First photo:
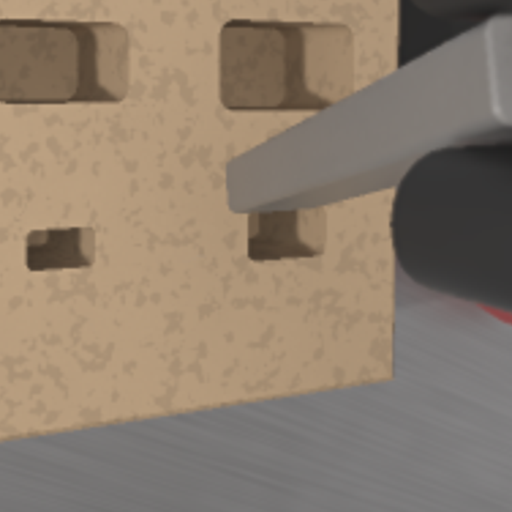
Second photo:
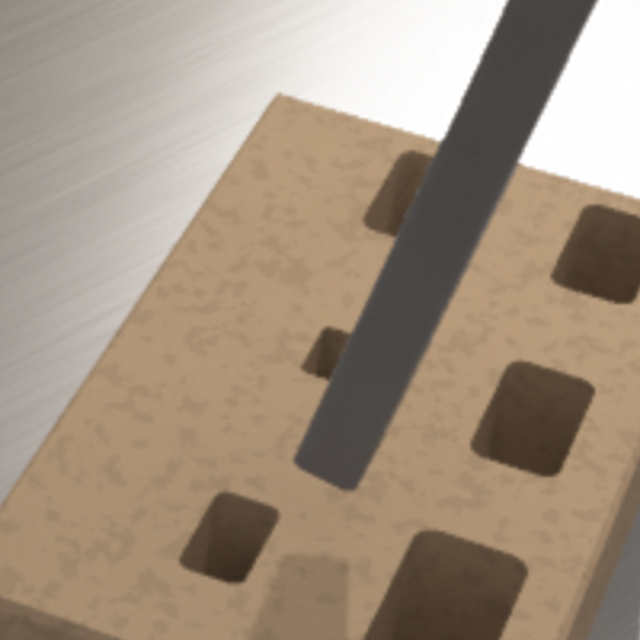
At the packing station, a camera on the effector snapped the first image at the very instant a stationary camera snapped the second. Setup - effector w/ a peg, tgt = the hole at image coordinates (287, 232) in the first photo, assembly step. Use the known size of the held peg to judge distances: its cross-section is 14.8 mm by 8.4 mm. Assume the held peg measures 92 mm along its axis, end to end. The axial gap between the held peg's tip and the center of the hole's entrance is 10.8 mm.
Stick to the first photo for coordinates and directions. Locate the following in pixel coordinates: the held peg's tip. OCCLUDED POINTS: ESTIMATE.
[272, 184]
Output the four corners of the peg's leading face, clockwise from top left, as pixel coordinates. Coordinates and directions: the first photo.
[224, 159], [315, 155], [320, 208], [227, 214]
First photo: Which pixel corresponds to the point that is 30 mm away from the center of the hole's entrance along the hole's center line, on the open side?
[387, 258]
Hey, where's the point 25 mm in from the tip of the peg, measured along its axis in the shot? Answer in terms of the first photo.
[319, 166]
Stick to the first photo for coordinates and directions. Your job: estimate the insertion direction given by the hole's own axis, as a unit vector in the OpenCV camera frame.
[-0.52, -0.05, 0.85]
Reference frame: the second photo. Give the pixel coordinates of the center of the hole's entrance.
[230, 537]
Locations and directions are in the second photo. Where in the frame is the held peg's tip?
[336, 453]
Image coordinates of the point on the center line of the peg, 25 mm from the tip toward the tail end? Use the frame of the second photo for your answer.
[417, 284]
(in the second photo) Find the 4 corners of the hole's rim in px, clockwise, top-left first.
[219, 488], [284, 510], [241, 588], [174, 565]
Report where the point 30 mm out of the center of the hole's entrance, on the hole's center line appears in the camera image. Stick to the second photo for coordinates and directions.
[255, 350]
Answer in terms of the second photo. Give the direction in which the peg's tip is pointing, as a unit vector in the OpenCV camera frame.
[-0.31, 0.74, 0.60]
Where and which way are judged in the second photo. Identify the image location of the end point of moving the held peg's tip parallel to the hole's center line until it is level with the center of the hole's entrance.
[325, 517]
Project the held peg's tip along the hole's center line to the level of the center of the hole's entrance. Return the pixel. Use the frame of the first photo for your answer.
[241, 178]
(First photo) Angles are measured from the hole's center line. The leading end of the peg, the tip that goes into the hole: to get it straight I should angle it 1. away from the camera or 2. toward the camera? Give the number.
2
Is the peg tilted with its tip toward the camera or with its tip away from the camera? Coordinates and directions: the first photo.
It's tilted 15° with its tip away from the camera.
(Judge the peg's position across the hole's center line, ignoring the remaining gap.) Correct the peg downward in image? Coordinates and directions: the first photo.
Yes
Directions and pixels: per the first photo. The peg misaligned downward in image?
No
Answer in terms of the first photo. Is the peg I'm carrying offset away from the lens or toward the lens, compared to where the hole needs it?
It's offset toward the lens.
